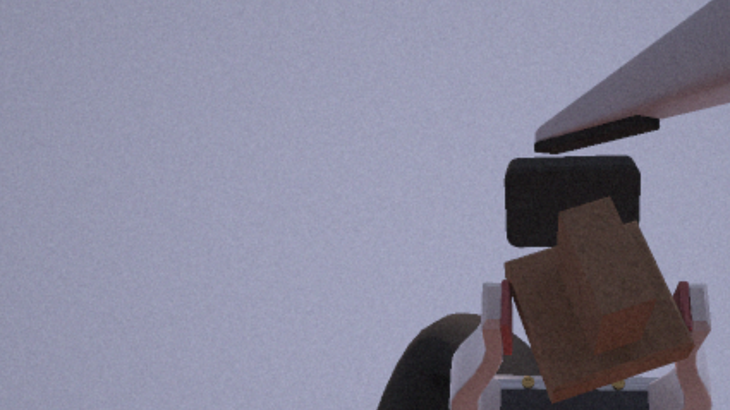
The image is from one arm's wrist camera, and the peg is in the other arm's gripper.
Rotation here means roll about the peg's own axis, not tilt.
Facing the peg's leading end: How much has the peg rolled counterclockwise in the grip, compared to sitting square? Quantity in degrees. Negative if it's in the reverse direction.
20
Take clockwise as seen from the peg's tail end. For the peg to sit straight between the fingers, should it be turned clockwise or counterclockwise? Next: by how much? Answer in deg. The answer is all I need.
Counterclockwise, 20°
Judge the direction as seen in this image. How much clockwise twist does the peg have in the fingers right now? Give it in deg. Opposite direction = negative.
-20
